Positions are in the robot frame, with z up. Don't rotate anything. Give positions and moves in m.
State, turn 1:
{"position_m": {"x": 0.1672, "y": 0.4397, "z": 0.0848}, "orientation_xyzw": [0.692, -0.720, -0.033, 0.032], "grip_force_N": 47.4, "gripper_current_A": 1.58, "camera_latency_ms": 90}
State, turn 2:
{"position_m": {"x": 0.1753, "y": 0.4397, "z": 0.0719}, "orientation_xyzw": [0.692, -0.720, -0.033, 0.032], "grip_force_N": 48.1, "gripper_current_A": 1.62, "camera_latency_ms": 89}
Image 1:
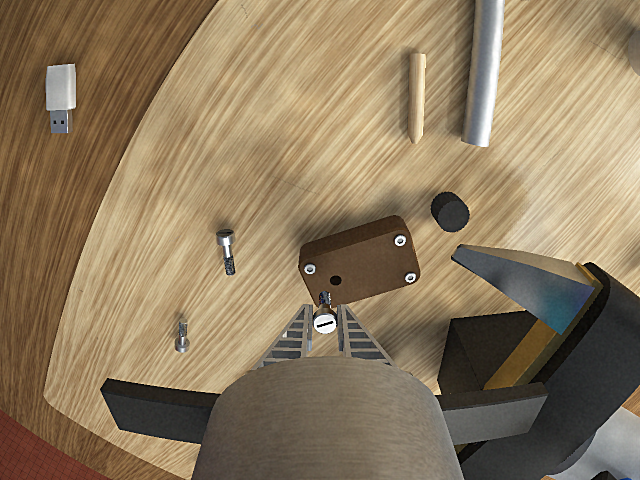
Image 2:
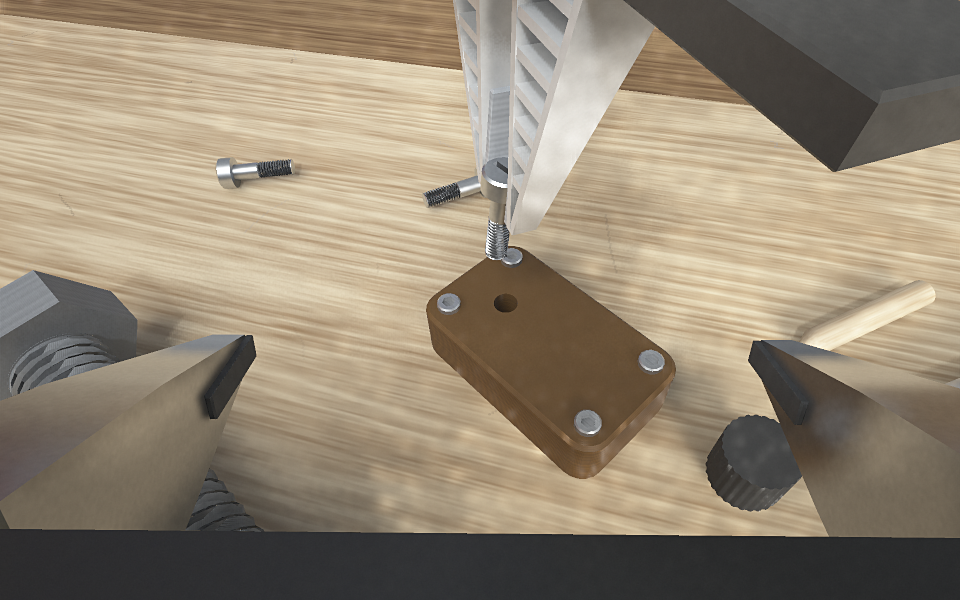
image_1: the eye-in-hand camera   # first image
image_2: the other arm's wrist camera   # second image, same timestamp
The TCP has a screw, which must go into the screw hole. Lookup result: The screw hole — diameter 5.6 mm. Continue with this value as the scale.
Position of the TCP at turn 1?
{"x": 0.1672, "y": 0.4397, "z": 0.0848}
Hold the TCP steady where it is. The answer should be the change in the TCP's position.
{"x": 0.0000, "y": 0.0000, "z": 0.0000}
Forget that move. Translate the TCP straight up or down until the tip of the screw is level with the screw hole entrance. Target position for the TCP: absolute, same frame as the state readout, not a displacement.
{"x": 0.1753, "y": 0.4397, "z": 0.0599}
